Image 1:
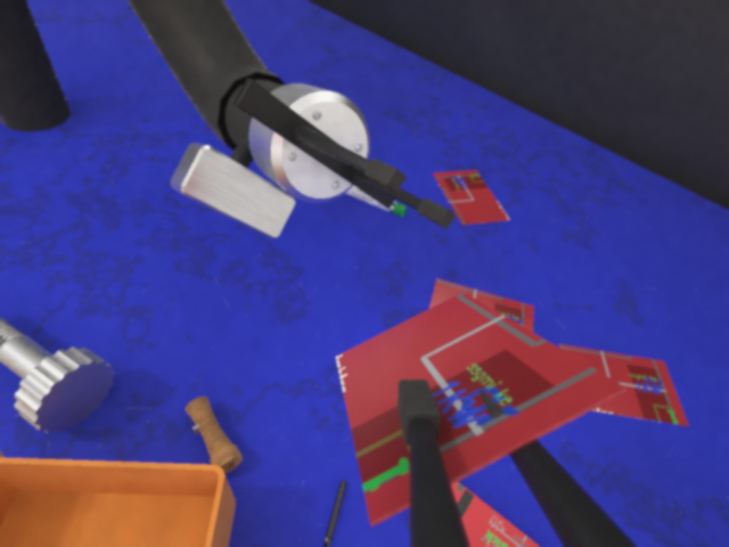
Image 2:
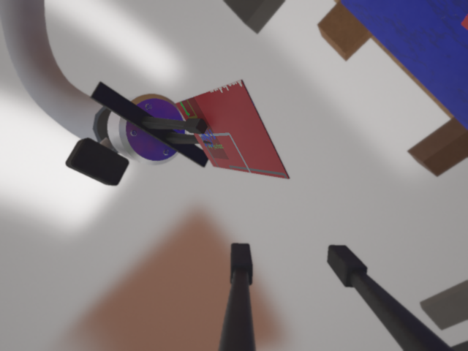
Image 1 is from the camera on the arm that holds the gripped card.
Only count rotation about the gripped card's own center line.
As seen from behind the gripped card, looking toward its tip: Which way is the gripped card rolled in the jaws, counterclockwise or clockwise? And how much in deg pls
Counterclockwise, 27 degrees
